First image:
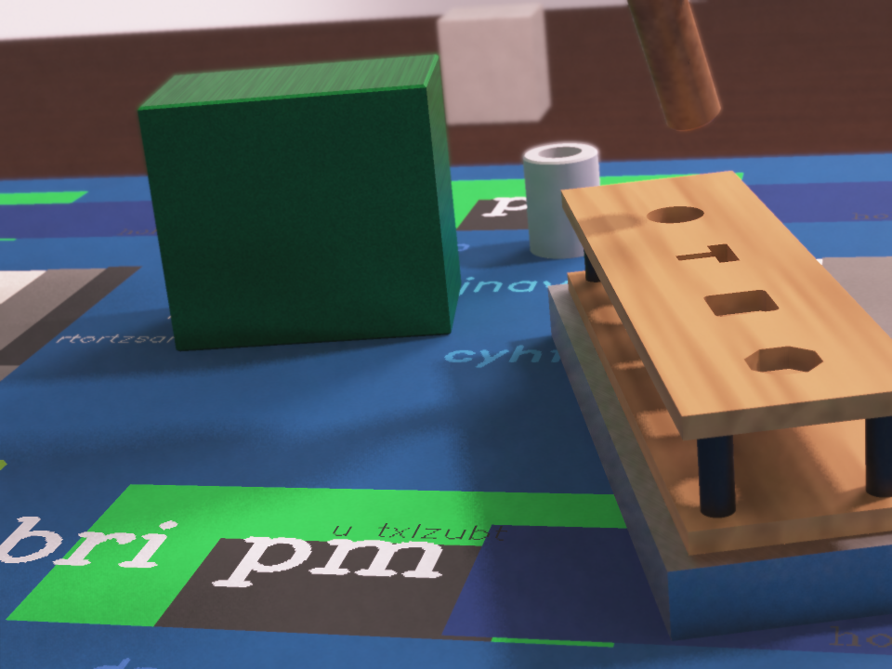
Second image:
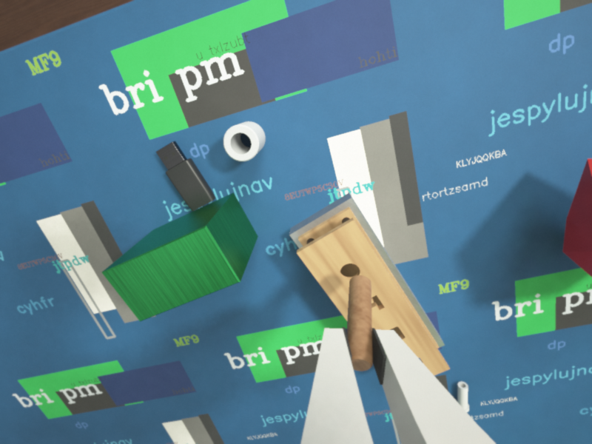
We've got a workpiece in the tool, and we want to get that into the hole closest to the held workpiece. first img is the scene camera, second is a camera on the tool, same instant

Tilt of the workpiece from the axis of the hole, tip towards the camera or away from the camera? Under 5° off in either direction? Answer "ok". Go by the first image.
Away

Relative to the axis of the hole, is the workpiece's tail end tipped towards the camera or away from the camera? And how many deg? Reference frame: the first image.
13° towards

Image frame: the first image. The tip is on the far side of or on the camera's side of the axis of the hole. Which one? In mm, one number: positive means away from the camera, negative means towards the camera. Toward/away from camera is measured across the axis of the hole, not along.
3.6

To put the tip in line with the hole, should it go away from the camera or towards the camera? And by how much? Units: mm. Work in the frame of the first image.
3.6 mm towards

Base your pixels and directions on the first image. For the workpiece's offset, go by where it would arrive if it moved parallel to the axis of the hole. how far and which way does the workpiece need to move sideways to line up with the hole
4.4 mm left

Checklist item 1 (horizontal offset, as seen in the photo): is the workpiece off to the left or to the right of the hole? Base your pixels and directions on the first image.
Right

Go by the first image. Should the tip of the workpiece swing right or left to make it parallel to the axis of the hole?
Left

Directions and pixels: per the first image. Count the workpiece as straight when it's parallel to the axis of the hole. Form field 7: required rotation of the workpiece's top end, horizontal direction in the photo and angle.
Right, 13°
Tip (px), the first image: [694, 118]
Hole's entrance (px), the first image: [675, 214]
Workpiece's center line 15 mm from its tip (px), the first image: [672, 47]
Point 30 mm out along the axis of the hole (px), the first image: [667, 55]
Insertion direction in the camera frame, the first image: [0.10, 0.93, 0.35]
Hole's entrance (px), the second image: [350, 272]
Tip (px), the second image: [360, 281]
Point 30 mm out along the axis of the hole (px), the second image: [357, 306]
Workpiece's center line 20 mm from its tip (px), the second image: [359, 316]
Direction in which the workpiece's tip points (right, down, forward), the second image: [0.17, -0.61, 0.77]
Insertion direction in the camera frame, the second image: [0.05, -0.37, 0.93]
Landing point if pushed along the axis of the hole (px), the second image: [355, 264]
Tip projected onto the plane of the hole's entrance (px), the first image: [698, 207]

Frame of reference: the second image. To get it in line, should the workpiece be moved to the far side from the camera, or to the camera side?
To the far side from the camera, 4.1 mm.
